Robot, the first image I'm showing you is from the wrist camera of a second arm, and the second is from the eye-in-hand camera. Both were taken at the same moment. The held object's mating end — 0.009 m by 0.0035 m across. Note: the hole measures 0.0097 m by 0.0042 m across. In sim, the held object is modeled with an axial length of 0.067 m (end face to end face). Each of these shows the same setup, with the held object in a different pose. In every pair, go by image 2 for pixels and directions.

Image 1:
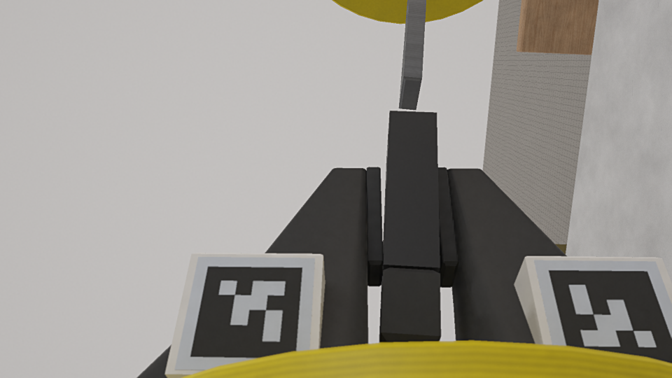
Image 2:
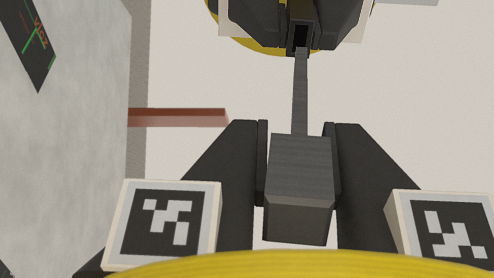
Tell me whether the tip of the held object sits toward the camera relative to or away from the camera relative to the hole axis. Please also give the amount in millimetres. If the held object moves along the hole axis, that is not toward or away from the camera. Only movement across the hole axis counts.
1.6 mm away
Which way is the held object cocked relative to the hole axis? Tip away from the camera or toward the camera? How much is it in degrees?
0.9° away
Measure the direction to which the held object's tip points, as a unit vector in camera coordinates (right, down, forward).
[0.11, -0.60, 0.79]

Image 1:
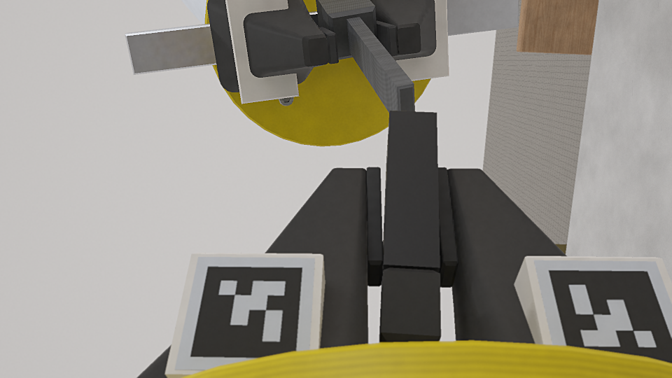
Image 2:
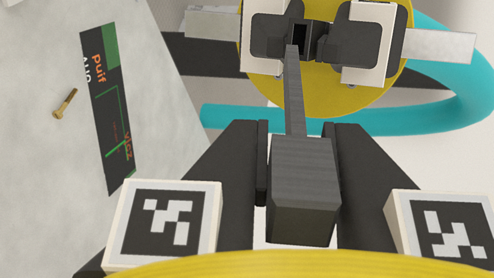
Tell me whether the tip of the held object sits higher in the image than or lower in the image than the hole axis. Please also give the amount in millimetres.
5.2 mm lower
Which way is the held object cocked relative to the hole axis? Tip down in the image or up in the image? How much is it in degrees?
24.7° up
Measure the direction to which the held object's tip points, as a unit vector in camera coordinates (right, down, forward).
[0.05, -0.62, 0.78]

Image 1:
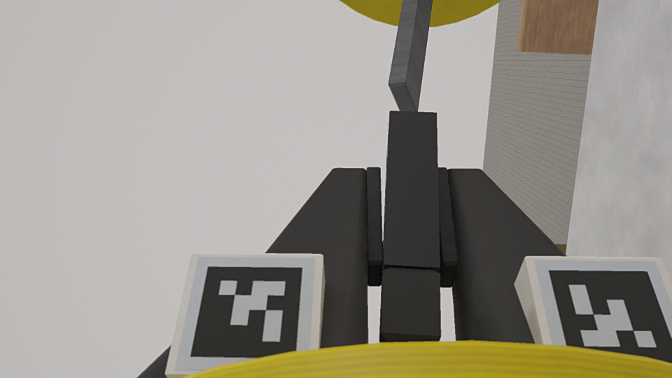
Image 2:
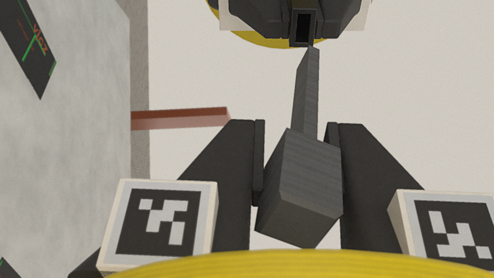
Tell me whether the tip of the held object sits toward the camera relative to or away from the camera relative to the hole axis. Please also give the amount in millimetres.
4.5 mm away
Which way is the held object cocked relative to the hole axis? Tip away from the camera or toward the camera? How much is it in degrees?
1.5° away
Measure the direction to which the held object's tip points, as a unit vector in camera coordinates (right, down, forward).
[0.14, -0.61, 0.78]

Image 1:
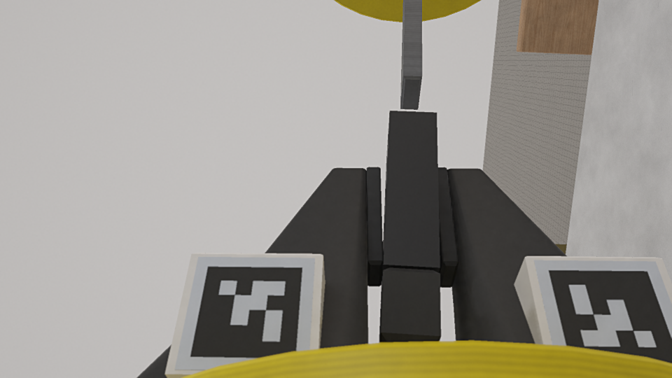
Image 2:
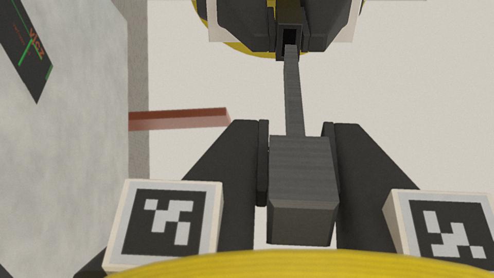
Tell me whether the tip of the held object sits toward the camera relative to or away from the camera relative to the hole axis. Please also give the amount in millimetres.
0.0 mm
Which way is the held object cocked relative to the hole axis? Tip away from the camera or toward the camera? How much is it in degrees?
0.0°
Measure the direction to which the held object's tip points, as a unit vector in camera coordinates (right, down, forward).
[0.05, -0.62, 0.78]

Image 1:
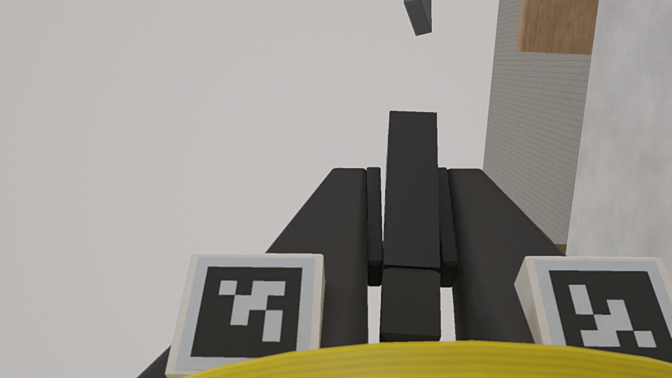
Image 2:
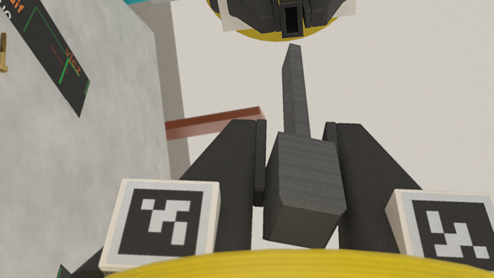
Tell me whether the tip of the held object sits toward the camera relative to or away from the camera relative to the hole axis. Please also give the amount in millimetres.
1.2 mm toward
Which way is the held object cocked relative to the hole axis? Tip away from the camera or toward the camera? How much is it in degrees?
0.0°
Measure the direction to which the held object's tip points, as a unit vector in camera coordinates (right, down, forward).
[0.04, -0.63, 0.78]

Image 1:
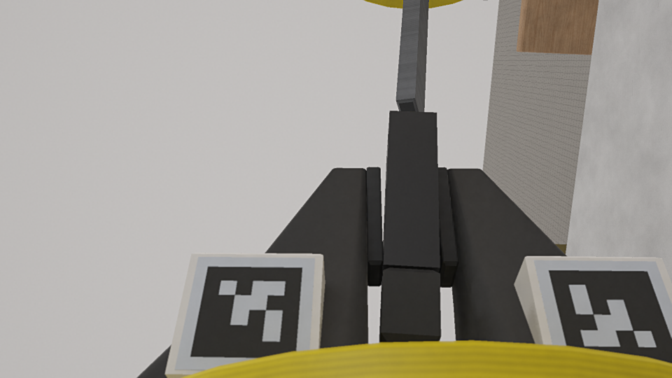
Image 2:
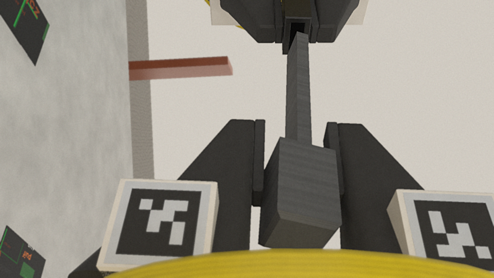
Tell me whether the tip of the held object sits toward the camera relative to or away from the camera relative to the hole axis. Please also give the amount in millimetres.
0.0 mm
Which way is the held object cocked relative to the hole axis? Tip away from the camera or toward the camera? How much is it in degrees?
0.3° away
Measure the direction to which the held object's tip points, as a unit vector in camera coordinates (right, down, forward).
[0.08, -0.71, 0.70]
